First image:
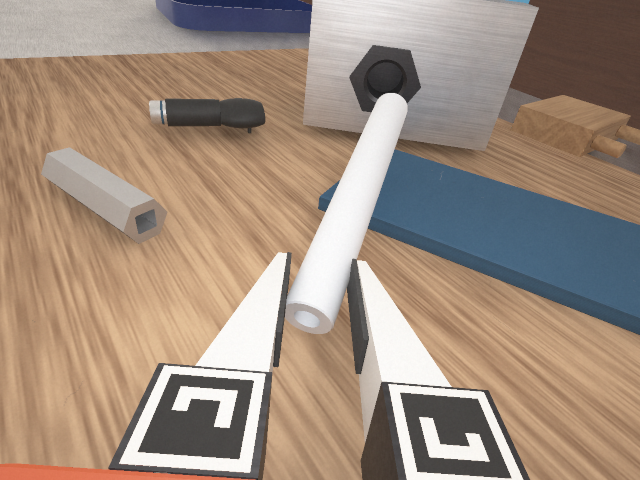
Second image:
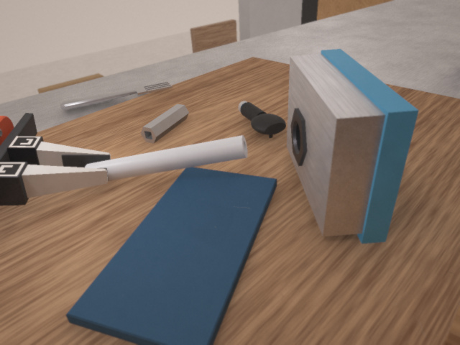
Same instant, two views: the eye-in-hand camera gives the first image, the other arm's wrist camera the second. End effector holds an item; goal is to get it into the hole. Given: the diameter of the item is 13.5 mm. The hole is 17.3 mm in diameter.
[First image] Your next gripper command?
Swing the item's rear end 11° right and 11° up in the image, pivoting on its tip. Shift the item 2.4 mm left and 2.3 mm up in the image. Then guide it straight in.
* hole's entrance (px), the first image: (385, 82)
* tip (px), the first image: (391, 108)
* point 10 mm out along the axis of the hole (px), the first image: (385, 88)
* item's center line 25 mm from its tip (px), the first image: (378, 140)
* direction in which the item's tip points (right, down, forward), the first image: [0.31, -0.70, 0.64]
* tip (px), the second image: (244, 146)
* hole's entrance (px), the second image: (296, 137)
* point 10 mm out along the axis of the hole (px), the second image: (279, 138)
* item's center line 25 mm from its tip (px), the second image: (205, 153)
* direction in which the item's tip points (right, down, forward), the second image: [0.96, -0.15, -0.24]
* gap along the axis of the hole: 31.3 mm
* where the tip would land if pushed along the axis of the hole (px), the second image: (297, 142)
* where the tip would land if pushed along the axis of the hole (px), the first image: (389, 87)
